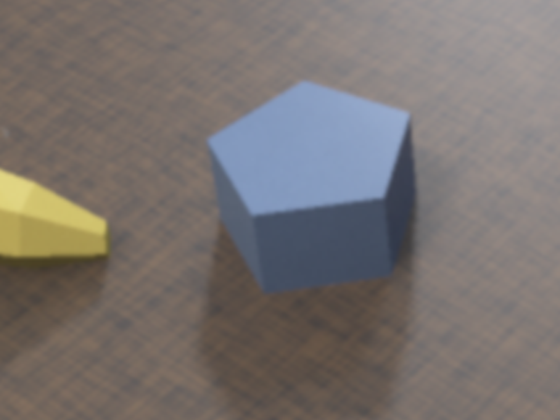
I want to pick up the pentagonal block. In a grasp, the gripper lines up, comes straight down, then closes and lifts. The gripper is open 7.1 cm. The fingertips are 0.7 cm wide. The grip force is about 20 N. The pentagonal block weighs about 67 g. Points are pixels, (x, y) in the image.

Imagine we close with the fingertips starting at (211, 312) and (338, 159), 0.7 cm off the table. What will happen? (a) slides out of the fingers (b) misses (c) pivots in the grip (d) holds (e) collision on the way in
e
